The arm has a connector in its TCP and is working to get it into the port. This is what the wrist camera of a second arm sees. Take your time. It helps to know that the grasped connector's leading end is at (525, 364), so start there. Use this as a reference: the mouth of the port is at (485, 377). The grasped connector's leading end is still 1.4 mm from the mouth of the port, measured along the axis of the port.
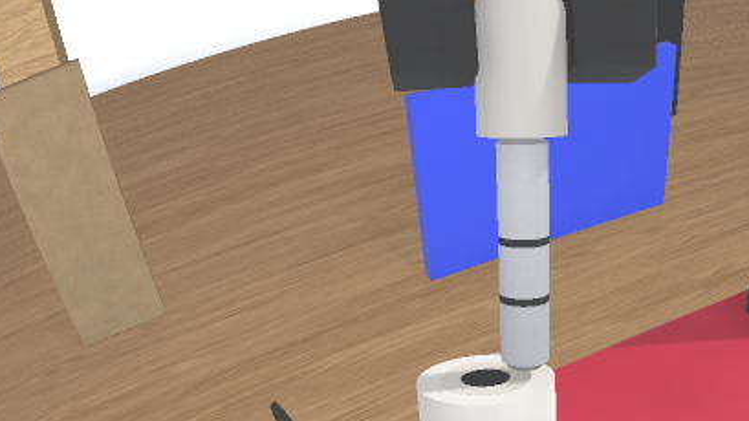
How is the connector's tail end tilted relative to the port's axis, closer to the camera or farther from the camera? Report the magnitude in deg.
closer, 2 degrees

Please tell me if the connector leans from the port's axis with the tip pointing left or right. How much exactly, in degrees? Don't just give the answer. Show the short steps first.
Tip at (525, 364)
30 mm back along its center line: (522, 134)
If it were straight, that would be at (515, 134)
The difference has a component of 6.1 px right
At about 8.3 px/mm, that's 6.1 / 8.3 = 0.7 mm
Its tail end leans asin(0.7 / 30) = 1° that way, so its tip points left
So: left, 1 degree

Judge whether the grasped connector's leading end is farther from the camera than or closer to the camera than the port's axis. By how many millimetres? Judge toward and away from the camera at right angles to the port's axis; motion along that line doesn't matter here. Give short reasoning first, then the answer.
Tip at (525, 364), port at (485, 377)
Gap along the axis ≈ 1.4 mm
Pushed straight in, it lands at (525, 374)
Its miss has a component of 1.9 px farther from the camera
Scale that way ≈ 2.72 px/mm
Offset = 1.9 / 2.72 = 0.7 mm
So: farther, 0.7 mm
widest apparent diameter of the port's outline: 50 px
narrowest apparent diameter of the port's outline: 18 px
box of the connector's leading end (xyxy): [508, 358, 541, 371]
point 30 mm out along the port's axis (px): (472, 147)
